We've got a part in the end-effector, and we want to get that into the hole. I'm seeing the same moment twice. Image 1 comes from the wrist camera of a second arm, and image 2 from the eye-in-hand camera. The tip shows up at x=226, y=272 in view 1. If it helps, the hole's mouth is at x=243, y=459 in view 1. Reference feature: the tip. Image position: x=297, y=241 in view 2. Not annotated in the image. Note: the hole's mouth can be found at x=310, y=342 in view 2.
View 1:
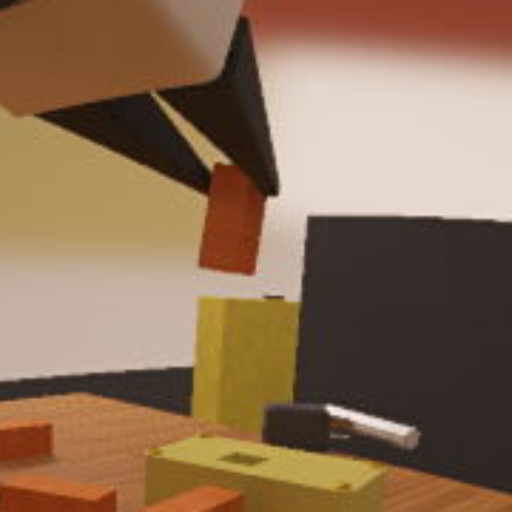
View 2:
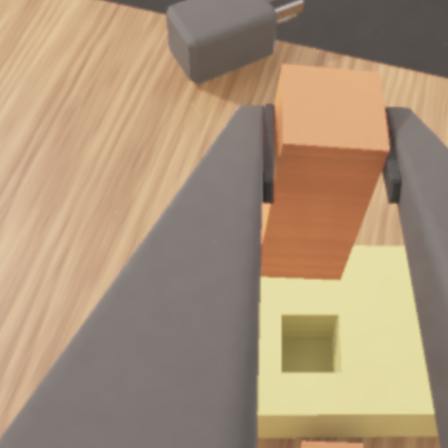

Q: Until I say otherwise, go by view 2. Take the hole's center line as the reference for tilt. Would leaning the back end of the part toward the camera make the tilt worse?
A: No

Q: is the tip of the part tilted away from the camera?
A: no

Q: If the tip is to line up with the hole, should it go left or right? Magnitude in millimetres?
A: right, 8.8 mm

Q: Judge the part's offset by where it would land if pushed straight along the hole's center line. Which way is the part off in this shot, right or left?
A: It's off to the left.

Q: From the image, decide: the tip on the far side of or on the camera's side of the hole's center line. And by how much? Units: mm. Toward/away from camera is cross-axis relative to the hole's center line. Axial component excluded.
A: camera's side, 11.1 mm

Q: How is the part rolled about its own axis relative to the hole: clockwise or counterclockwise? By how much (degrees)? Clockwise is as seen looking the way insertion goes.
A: 0°
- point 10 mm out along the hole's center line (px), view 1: x=244, y=438
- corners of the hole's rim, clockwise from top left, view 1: x=214, y=459, x=234, y=452, x=271, y=458, x=252, y=466
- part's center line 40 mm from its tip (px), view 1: x=239, y=187
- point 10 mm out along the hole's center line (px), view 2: x=313, y=331
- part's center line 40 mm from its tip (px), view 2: x=325, y=136
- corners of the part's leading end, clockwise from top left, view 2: x=256, y=204, x=336, y=208, x=340, y=280, x=255, y=277
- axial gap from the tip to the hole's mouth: 88.2 mm
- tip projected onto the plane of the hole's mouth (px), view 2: x=278, y=370
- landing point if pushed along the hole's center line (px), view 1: x=214, y=459
